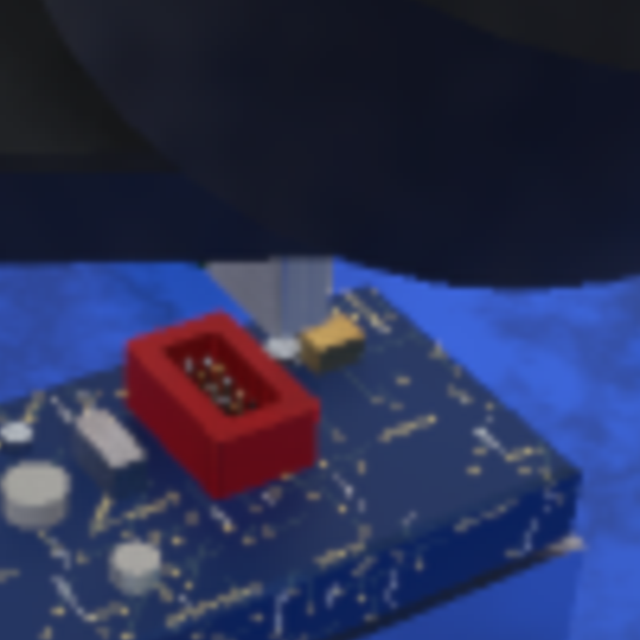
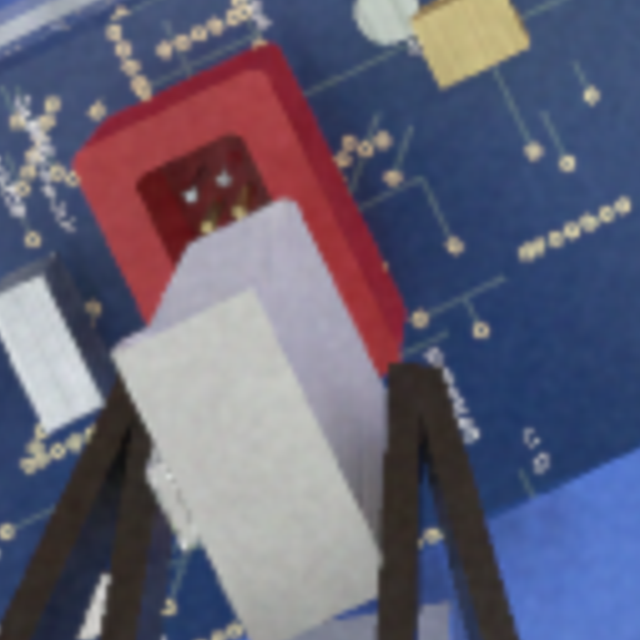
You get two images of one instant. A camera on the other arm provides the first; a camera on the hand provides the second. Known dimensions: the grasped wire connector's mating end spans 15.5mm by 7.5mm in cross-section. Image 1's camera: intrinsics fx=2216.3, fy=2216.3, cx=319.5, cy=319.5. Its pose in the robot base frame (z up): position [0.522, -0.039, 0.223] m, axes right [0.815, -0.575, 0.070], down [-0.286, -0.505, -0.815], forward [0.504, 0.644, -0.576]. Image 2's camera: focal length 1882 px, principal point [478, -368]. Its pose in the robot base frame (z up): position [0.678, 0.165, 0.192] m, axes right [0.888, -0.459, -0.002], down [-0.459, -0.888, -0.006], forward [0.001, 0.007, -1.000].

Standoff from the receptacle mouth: 11.3 mm
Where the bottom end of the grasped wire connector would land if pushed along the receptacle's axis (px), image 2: [308, 272]
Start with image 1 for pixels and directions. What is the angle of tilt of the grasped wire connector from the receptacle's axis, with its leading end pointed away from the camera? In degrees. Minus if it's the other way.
0
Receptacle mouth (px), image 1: [221, 373]
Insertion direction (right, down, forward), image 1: [-0.07, 0.81, 0.58]
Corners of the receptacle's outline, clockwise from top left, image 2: [131, 179], [238, 128], [341, 342], [234, 393]
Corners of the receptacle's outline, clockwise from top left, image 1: [158, 348], [214, 330], [285, 399], [227, 419]
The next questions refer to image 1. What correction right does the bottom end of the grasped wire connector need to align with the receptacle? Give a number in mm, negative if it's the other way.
-4.9
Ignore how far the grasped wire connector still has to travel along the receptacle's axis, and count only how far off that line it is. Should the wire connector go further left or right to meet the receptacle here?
left
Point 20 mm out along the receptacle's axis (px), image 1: [228, 234]
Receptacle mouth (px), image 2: [236, 260]
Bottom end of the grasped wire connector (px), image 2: [291, 333]
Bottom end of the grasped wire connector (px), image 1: [267, 299]
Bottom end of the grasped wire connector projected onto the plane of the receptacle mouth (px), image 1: [262, 376]
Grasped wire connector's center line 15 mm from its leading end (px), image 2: [263, 436]
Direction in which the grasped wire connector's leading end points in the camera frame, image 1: [-0.07, 0.81, 0.58]
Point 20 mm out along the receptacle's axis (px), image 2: [190, 375]
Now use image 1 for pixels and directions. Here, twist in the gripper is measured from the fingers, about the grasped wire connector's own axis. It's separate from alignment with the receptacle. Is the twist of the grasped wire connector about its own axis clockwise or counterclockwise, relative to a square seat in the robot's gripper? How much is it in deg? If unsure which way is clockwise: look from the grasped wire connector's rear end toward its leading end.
Counterclockwise, 26°
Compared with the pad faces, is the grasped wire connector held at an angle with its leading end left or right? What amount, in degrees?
Can't tell exactly from this view: somewhere between 19° left and 18° right. A closer look or another angle would help.
